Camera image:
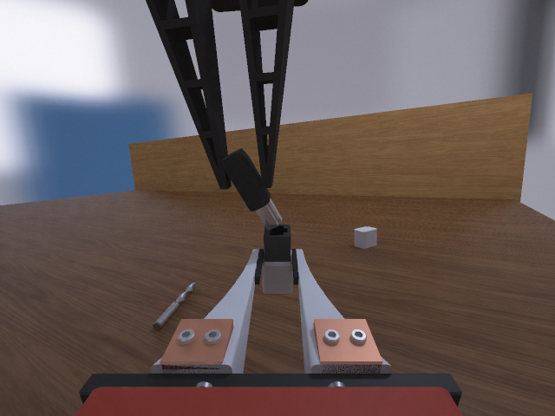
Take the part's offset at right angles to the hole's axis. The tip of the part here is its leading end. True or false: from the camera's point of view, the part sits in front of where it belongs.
False
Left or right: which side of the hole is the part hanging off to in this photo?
left
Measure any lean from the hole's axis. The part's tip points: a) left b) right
b
